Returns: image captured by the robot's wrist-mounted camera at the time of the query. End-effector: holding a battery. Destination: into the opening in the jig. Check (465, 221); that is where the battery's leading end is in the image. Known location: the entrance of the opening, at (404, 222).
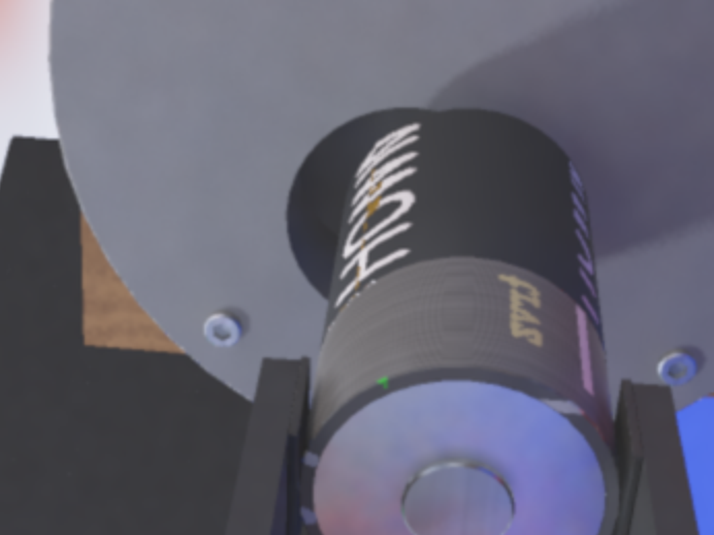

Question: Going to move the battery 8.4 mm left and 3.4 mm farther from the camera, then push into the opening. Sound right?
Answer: No. Tilt the battery's rear end 2° right and 3° closer to the camera, pivoting on its tip. Then make that move, and slide it straight in.
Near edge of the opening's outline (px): (400, 107)
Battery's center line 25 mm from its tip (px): (462, 317)
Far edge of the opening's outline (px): (409, 327)
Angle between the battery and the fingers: 1°
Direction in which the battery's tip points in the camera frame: [0.08, -0.59, 0.81]
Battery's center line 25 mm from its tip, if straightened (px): (471, 307)
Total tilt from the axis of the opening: 4°
